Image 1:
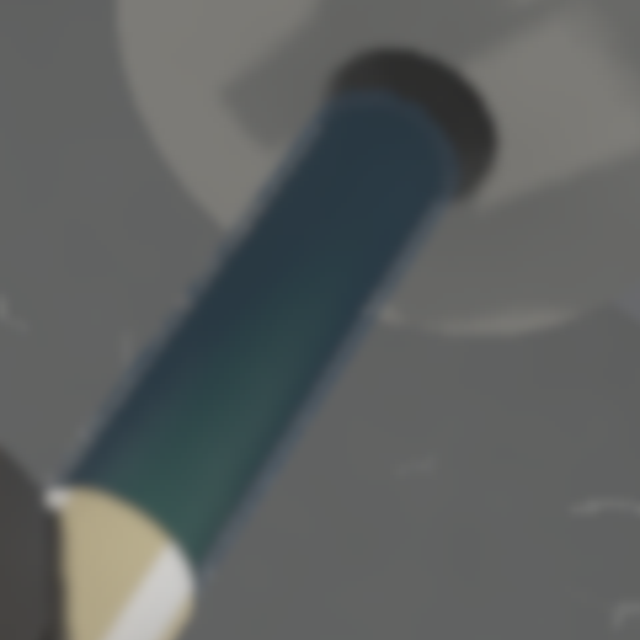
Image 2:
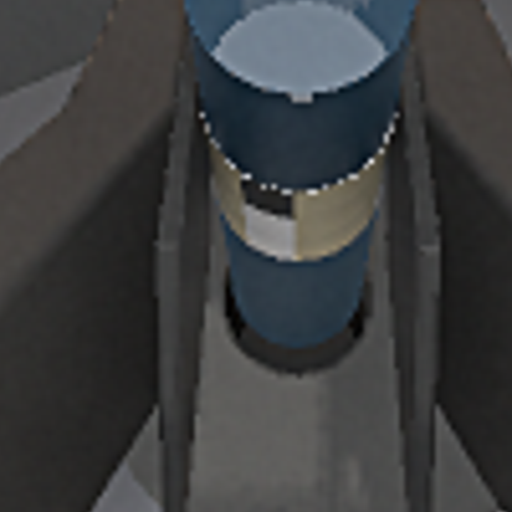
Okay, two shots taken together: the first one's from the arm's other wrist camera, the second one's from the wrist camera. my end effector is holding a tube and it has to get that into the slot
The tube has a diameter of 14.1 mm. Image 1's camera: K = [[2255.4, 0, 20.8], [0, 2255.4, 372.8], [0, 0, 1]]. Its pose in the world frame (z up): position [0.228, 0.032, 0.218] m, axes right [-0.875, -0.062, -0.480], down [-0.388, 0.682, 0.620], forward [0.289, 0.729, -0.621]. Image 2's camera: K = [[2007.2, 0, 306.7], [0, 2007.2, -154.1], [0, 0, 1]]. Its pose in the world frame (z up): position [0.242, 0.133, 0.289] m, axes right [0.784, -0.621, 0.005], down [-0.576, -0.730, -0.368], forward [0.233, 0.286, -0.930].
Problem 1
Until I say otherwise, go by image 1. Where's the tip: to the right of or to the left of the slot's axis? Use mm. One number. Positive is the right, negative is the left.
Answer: -0.5

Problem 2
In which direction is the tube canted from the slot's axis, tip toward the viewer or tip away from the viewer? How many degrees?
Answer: 0 degrees
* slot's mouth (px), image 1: [408, 129]
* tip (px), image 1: [386, 152]
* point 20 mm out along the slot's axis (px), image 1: [318, 262]
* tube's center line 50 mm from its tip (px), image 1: [129, 527]
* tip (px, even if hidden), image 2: [297, 283]
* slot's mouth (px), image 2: [297, 298]
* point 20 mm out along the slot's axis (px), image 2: [297, 266]
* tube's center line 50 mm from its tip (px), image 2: [298, 185]
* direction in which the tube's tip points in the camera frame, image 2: [-0.01, 0.37, 0.93]
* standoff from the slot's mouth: 3.0 mm
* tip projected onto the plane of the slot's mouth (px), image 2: [297, 287]
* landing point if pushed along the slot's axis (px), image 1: [398, 133]
